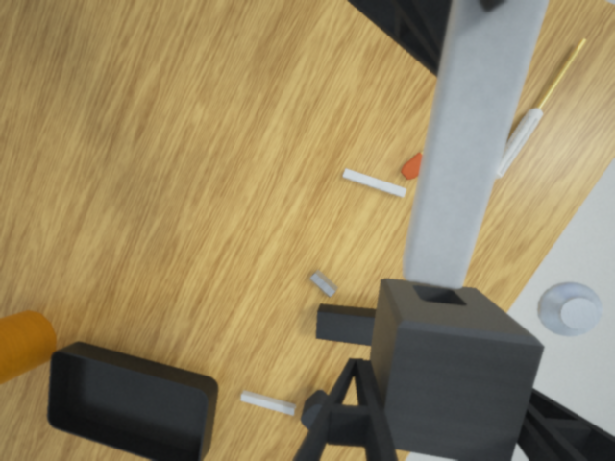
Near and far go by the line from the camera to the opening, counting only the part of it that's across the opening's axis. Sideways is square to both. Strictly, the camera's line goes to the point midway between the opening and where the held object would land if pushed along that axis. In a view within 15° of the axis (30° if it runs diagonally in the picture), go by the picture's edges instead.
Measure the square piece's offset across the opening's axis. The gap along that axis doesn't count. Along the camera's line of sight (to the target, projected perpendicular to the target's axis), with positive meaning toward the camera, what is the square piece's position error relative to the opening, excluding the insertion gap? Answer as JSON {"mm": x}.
{"mm": 14.1}

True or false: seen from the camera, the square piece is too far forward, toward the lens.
True

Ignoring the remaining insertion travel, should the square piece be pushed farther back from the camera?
Yes.

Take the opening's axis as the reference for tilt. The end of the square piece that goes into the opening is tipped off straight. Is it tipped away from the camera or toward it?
away

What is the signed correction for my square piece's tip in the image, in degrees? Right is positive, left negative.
3°

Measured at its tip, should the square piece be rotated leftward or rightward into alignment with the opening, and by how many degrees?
Rightward, 3°

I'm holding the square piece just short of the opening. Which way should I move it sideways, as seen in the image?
Right.

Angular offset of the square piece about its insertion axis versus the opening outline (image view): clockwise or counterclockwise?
clockwise

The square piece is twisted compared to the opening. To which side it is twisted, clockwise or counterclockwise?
Clockwise

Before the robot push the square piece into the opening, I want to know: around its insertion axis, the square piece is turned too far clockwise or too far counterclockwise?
Too far clockwise
